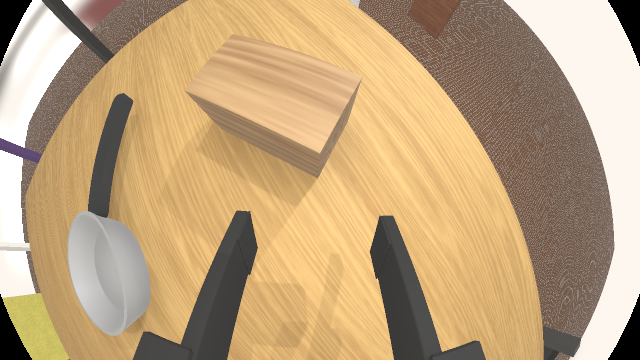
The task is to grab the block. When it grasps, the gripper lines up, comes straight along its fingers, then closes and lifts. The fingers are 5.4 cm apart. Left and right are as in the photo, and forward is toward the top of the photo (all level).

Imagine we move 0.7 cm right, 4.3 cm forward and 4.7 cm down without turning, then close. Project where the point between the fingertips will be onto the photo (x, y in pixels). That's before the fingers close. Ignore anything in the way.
(324, 165)

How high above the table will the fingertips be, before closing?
1.3 cm

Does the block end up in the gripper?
No.

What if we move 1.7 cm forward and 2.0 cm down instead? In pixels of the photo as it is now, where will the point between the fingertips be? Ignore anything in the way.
(314, 200)

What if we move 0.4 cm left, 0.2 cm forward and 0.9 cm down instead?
(306, 228)
